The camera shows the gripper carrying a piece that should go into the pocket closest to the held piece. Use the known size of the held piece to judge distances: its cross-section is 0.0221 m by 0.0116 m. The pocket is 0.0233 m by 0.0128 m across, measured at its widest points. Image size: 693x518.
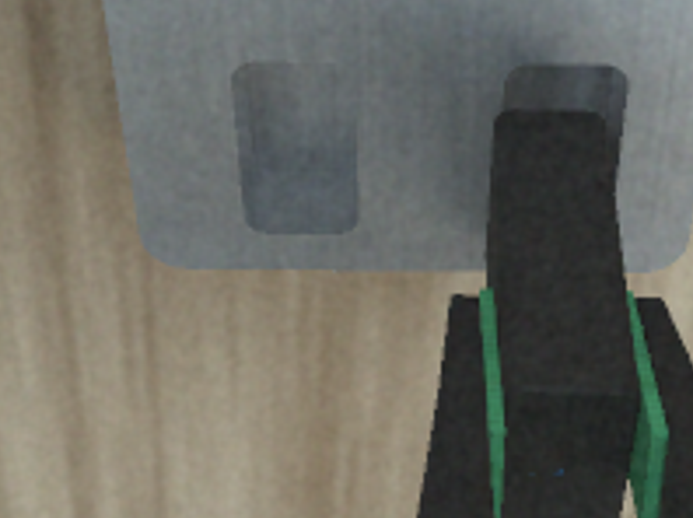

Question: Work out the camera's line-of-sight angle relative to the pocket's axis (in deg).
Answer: 39

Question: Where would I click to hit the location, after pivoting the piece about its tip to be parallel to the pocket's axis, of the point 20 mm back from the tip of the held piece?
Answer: (555, 321)

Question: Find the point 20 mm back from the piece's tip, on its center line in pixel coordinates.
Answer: (552, 324)

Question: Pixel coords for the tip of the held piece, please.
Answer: (543, 189)

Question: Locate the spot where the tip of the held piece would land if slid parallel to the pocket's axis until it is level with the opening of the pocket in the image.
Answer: (542, 179)

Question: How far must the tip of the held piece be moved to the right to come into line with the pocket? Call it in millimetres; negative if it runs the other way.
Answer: 2

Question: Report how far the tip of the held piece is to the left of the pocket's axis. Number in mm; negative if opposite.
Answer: 2

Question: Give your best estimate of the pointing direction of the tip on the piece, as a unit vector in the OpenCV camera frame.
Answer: [0.03, -0.65, 0.76]

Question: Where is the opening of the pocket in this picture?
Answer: (559, 154)

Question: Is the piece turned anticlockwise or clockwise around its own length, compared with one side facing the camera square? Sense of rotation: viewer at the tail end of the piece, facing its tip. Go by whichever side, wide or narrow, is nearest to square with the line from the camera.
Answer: Clockwise

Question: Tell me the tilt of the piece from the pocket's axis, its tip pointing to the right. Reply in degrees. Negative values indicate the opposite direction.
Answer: 1

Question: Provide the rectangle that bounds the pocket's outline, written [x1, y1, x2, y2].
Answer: [495, 64, 630, 237]

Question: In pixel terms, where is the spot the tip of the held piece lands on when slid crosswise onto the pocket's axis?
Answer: (561, 164)

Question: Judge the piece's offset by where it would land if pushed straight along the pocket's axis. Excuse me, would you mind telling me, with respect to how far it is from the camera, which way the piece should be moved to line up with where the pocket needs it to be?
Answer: Nearer the camera

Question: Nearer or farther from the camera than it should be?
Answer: farther
